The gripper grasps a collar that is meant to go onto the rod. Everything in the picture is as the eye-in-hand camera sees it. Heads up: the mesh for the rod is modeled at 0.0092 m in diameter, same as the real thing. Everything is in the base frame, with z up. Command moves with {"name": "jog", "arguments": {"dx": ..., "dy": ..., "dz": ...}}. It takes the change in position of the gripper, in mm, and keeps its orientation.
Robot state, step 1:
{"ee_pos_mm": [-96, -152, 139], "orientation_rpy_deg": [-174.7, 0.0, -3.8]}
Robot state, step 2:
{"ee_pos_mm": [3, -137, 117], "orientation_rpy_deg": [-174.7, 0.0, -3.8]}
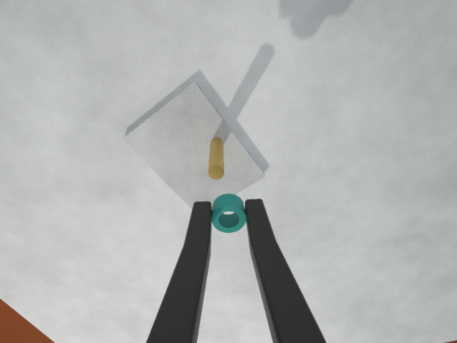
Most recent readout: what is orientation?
[-174.7, 0.0, -3.8]

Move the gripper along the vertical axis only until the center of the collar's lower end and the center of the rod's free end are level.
{"name": "jog", "arguments": {"dx": 0, "dy": 0, "dz": -20}}

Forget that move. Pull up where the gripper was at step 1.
[-96, -152, 139]

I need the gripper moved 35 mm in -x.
{"name": "jog", "arguments": {"dx": -35, "dy": 0, "dz": 0}}
